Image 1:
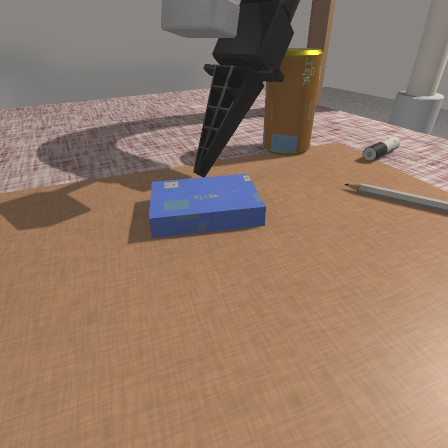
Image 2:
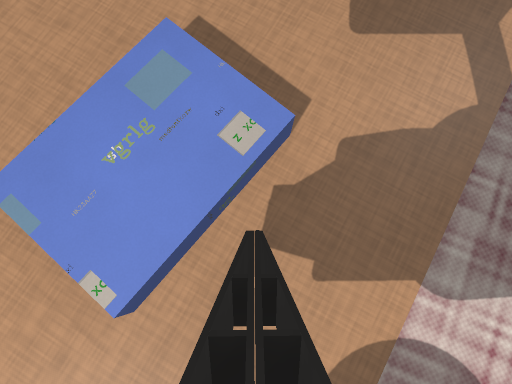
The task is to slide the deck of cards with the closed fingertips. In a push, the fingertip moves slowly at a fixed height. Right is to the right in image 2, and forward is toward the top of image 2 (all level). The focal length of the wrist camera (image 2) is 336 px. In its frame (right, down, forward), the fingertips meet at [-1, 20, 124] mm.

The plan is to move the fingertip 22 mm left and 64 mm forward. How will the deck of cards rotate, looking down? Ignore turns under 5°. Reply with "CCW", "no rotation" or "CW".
CCW

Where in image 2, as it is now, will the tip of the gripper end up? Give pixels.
[201, 91]

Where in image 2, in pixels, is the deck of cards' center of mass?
[150, 159]

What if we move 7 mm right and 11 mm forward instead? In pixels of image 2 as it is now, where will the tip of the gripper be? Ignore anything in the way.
[273, 216]

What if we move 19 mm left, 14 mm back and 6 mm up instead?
[196, 288]
